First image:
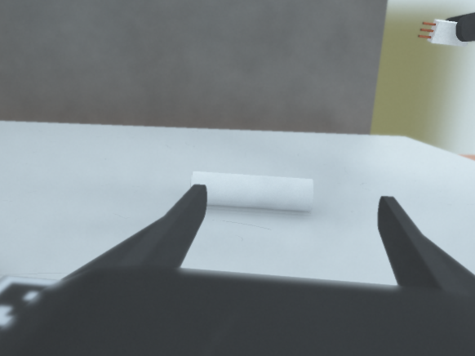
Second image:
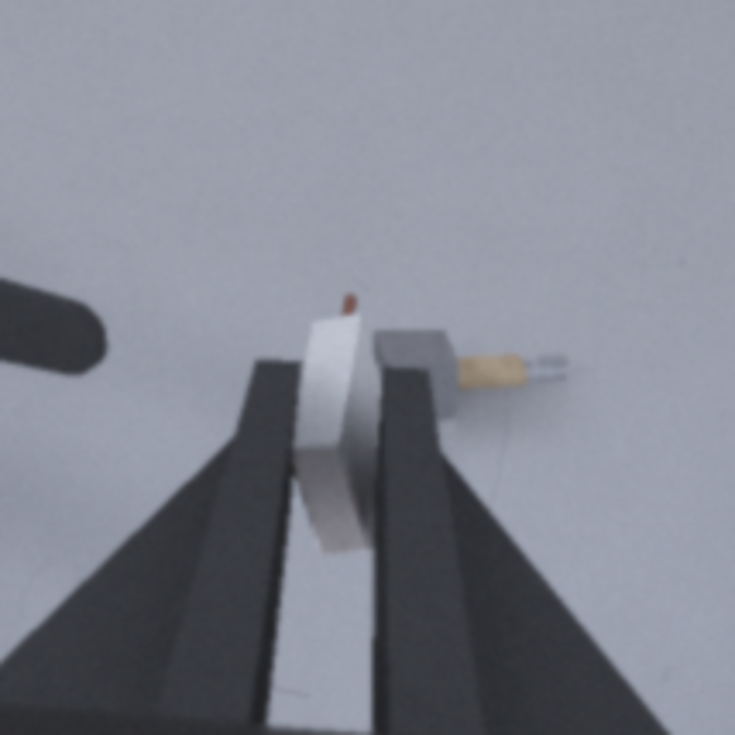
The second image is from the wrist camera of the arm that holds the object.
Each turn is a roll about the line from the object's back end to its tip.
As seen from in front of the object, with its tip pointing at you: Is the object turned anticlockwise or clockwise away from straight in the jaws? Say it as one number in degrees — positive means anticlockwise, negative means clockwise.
-17.7
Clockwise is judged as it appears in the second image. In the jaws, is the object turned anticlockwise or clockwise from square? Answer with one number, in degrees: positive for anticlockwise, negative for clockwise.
+17.7
